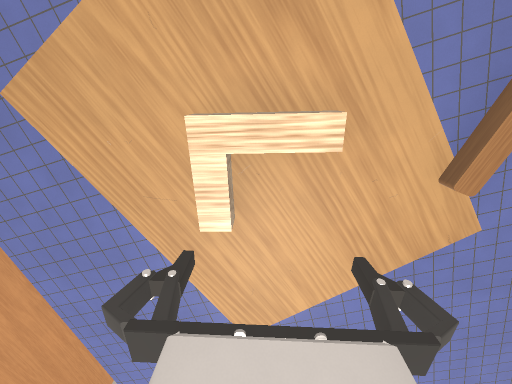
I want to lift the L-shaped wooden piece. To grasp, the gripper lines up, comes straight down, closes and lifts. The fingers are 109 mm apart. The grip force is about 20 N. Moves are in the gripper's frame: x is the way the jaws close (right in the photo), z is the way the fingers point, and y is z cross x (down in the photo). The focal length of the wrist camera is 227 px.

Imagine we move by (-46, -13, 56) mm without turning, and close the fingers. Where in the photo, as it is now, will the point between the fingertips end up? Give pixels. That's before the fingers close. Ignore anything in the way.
(220, 206)

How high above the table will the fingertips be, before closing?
3 mm

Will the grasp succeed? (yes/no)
yes

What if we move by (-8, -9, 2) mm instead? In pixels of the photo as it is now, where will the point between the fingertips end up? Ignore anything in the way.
(261, 248)

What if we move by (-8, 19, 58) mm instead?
(260, 236)
